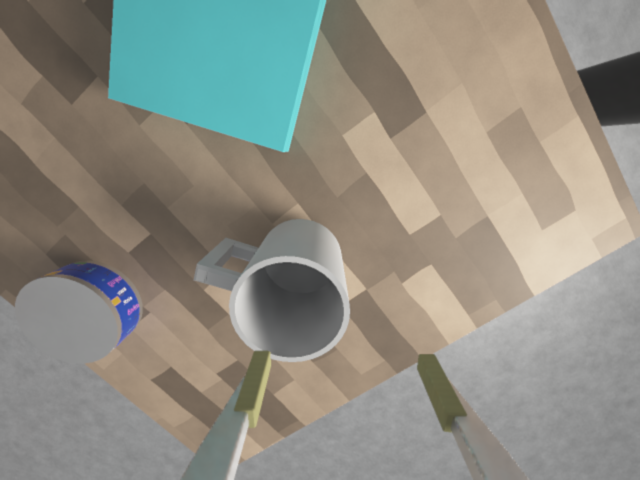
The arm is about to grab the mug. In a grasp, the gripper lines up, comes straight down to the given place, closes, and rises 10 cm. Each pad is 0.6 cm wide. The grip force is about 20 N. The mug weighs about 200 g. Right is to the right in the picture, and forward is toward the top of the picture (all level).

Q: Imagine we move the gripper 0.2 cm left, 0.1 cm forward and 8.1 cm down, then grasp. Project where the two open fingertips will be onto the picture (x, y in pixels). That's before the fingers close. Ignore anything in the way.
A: [288, 276] and [378, 278]

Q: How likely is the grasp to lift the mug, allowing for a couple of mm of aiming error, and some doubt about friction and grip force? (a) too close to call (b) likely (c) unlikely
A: b

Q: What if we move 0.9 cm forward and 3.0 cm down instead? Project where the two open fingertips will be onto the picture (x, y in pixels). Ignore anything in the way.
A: [280, 303] and [401, 306]

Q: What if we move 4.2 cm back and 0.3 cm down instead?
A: [276, 423] and [406, 426]
